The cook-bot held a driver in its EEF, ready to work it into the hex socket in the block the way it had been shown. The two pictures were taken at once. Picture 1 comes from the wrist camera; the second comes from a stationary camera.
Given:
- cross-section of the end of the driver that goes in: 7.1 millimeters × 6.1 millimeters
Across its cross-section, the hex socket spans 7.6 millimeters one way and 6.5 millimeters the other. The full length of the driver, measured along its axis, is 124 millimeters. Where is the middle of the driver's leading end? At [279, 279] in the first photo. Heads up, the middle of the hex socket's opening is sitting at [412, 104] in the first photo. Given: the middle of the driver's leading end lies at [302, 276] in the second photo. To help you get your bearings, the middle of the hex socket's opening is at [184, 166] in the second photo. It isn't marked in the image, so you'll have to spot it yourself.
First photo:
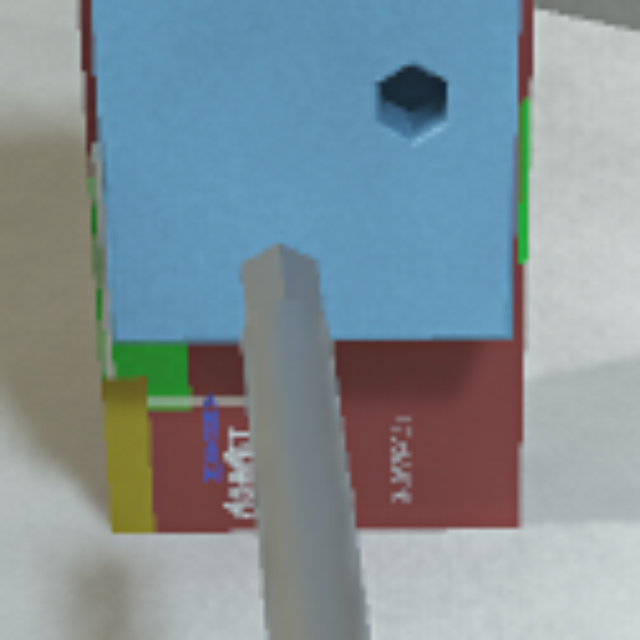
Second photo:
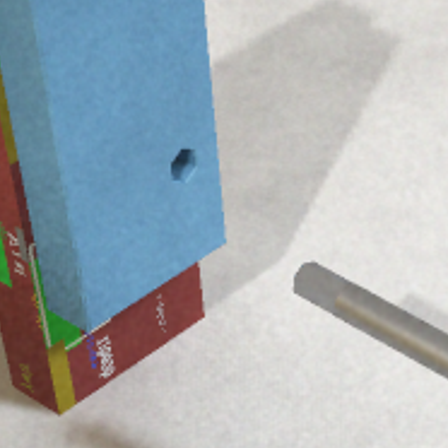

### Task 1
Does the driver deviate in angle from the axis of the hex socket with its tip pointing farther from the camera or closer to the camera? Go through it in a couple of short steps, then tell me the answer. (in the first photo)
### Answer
Tip at [279, 279]
30 mm back along its center line: [300, 472]
If it were straight, that would be at [276, 438]
The difference has a component of 36.5 px farther from the camera
At about 12.4 px/mm, that's 36.5 / 12.4 = 2.9 mm
Its back end leans asin(2.9 / 30) = 6° that way, so its tip points closer to the camera
So: closer
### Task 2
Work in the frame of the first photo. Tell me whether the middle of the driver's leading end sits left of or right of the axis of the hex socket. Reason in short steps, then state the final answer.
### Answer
Tip at [279, 279], hex socket at [412, 104]
Gap along the axis ≈ 42.4 mm
Pushed straight in, it lands at [283, 105]
Its miss has a component of 128.7 px left
Scale that way ≈ 10.57 px/mm
Offset = 128.7 / 10.57 = 12.2 mm
So: left
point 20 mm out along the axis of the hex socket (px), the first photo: [419, 179]
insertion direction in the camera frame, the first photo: [-0.03, -0.54, 0.84]
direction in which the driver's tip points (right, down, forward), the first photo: [-0.08, -0.62, 0.78]
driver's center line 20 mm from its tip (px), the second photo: [389, 324]
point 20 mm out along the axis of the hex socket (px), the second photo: [258, 202]
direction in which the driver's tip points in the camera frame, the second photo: [-0.81, -0.48, 0.33]
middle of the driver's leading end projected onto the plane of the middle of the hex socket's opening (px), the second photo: [140, 192]
